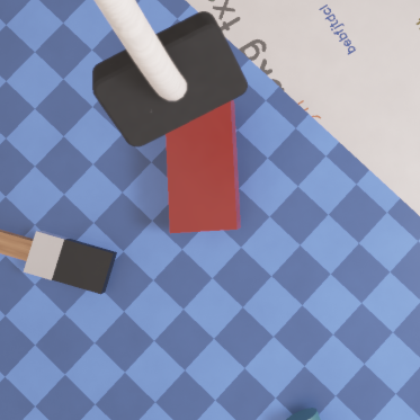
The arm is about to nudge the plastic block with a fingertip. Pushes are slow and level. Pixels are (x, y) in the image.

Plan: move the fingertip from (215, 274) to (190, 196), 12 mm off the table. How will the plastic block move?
It slides, and turns clockwise by about 10° (seen from above).
